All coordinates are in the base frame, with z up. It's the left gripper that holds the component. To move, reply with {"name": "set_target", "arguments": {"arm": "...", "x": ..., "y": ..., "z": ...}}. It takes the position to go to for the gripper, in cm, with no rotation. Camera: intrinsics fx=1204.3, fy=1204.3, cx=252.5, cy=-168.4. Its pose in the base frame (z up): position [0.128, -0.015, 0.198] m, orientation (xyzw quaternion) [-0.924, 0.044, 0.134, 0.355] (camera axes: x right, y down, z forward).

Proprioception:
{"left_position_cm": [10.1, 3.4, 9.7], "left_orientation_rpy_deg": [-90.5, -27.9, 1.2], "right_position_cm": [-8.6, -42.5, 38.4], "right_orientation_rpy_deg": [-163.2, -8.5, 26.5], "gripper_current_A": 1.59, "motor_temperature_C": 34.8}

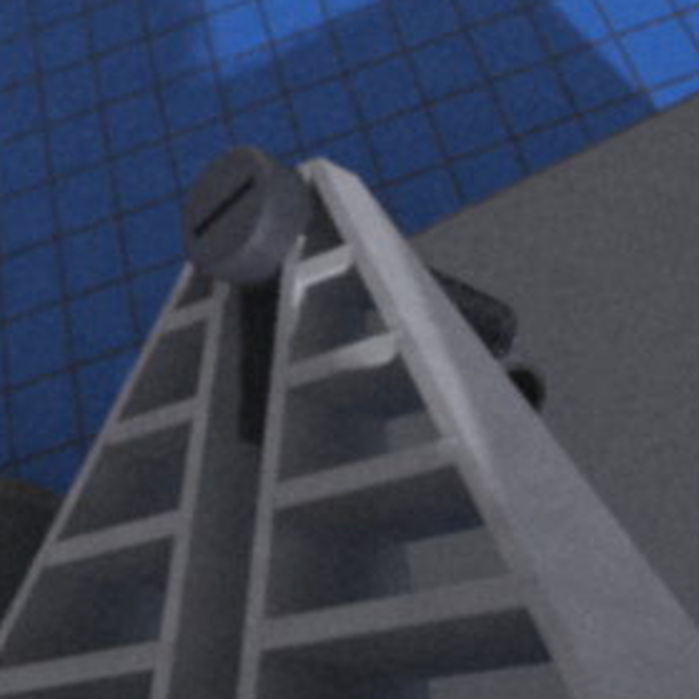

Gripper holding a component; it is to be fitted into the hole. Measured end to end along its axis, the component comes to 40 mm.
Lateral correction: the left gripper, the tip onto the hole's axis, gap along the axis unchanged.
{"name": "set_target", "arguments": {"arm": "left", "x": 9.9, "y": 3.5, "z": 9.7}}

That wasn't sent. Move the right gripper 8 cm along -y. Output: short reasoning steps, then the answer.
Now at [-8.6, -42.5, 38.4]
Move by [0.0, -8.0, 0.0]
x: -8.6 + 0.0 = -8.6
y: -42.5 - 8.0 = -50.5
z: 38.4 + 0.0 = 38.4
=> {"name": "set_target", "arguments": {"arm": "right", "x": -8.6, "y": -50.5, "z": 38.4}}
